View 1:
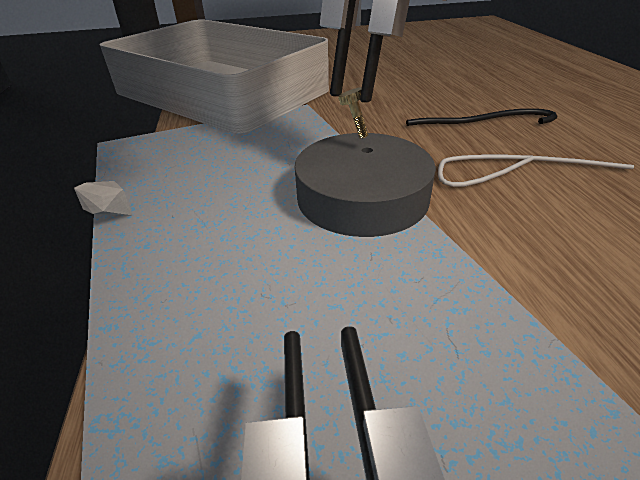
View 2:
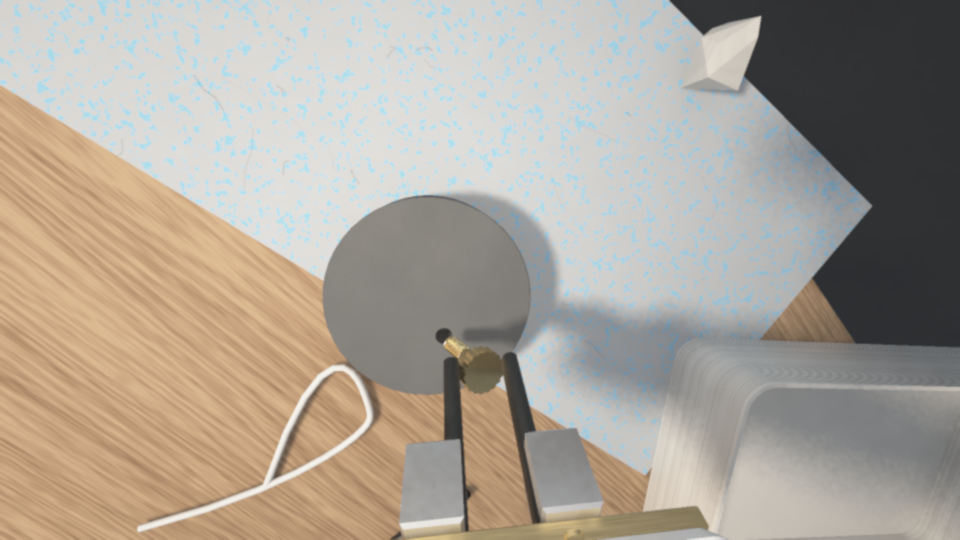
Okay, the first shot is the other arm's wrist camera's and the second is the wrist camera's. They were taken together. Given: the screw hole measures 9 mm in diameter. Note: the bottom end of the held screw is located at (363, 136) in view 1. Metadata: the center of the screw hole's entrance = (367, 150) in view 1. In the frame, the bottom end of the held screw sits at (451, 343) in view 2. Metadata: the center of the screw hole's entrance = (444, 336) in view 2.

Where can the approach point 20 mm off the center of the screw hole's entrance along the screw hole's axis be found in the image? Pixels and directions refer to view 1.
(368, 126)
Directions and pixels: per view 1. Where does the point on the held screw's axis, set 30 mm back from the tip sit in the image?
(352, 99)
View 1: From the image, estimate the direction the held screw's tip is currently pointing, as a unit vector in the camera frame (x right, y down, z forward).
[0.34, 0.83, 0.45]
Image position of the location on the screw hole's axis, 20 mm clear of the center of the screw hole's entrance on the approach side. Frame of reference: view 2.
(445, 352)
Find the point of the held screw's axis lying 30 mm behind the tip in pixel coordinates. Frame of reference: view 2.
(478, 367)
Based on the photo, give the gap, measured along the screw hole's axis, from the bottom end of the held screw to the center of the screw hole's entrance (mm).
11.0 mm
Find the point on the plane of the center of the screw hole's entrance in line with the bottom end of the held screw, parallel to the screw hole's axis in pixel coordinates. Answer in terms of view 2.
(450, 335)
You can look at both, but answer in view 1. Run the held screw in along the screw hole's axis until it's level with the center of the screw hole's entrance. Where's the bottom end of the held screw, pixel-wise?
(363, 149)
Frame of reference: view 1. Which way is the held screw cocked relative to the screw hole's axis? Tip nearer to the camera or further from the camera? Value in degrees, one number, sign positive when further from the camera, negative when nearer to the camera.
-9
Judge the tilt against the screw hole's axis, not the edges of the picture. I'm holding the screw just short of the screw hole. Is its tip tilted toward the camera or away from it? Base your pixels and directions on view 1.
Toward the camera.
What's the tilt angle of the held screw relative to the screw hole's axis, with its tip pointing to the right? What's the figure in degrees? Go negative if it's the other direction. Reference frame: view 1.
+19
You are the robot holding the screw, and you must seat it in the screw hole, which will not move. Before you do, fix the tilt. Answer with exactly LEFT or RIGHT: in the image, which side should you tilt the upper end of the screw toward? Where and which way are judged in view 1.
RIGHT
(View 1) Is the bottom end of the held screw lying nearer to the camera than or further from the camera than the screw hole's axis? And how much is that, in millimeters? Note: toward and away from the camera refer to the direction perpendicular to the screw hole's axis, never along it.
Further, 1.2 mm
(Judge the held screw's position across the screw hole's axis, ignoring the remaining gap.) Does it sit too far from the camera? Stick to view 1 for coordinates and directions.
Yes.
